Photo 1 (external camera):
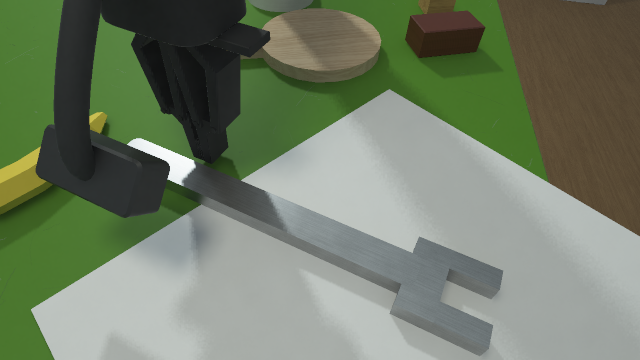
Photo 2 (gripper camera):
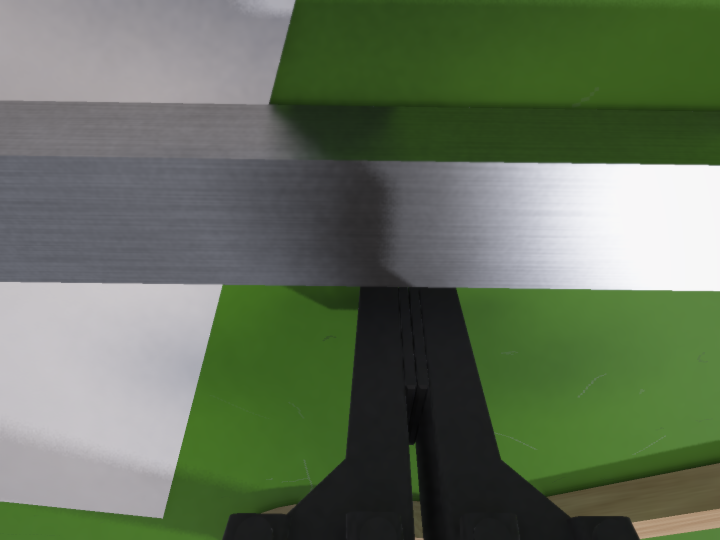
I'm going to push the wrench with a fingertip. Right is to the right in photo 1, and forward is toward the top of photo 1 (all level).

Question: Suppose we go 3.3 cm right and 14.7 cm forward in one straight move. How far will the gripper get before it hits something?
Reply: About 12.8 cm
